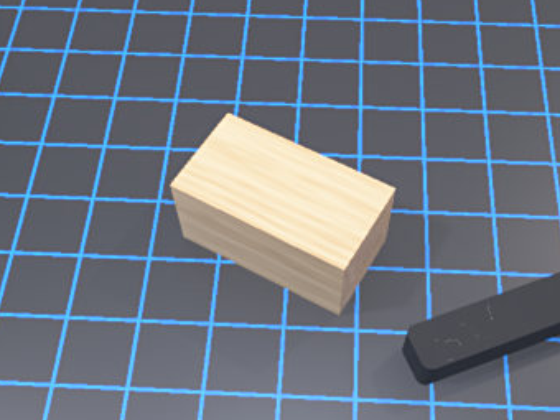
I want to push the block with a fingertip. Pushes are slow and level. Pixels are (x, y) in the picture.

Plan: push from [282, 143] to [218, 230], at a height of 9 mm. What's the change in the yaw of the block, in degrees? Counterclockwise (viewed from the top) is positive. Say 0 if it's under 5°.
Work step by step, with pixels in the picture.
In the picture, it goes mostly down.
The center of mass is at [283, 214]. Projected to the push's height, it's at [284, 227].
The push's line passes left of the center of mass.
Pushing down, left of the center of mass, turns it counterclockwise.
Answer: 55
